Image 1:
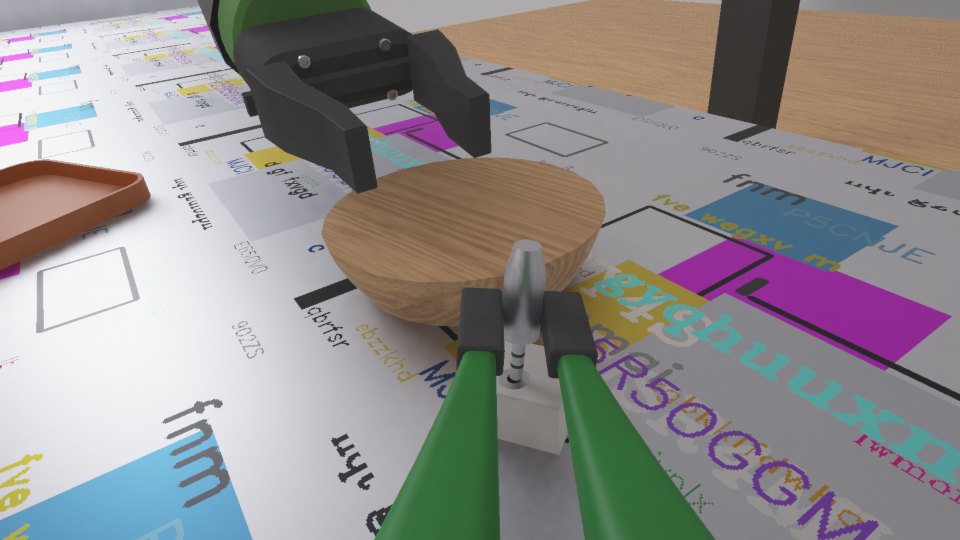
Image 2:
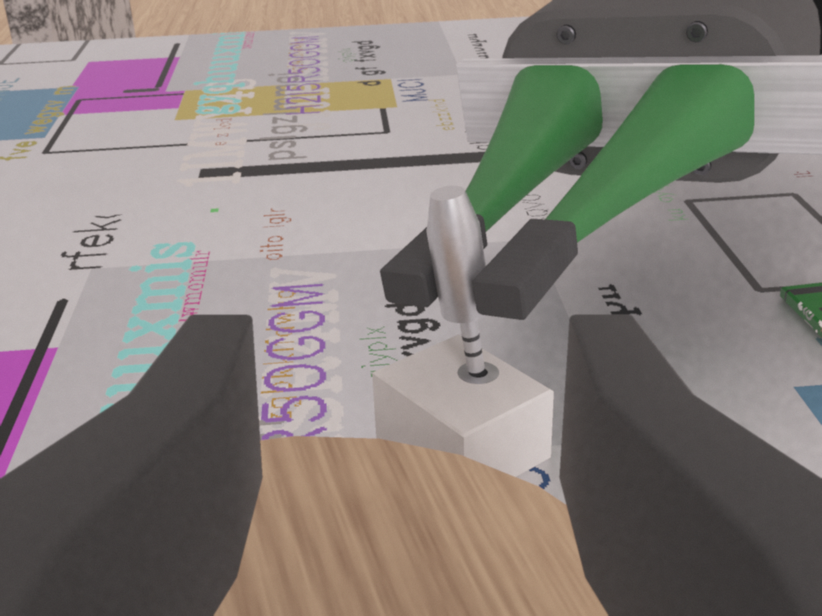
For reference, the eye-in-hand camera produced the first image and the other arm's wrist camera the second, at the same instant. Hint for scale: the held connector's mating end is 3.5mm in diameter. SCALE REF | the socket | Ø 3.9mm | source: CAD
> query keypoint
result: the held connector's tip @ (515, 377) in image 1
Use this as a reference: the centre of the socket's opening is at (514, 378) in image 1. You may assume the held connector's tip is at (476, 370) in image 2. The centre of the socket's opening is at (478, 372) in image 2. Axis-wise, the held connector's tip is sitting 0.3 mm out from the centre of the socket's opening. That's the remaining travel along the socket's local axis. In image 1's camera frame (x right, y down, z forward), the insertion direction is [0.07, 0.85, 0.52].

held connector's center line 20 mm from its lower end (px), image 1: (521, 313)
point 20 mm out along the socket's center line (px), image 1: (510, 317)
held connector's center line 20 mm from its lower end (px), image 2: (462, 282)
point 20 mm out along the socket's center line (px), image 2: (478, 284)
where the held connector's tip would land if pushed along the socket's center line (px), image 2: (476, 371)
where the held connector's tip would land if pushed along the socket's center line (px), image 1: (516, 378)

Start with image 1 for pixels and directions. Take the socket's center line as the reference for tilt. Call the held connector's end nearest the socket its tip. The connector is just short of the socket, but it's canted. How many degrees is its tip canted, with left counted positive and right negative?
+7°

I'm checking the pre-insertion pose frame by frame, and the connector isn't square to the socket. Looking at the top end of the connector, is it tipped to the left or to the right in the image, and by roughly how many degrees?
To the right, about 7°

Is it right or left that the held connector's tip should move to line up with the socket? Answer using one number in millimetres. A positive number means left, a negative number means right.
0.5

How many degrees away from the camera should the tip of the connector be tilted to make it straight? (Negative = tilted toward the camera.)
4°

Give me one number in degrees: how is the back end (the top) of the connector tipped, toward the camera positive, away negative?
-4°
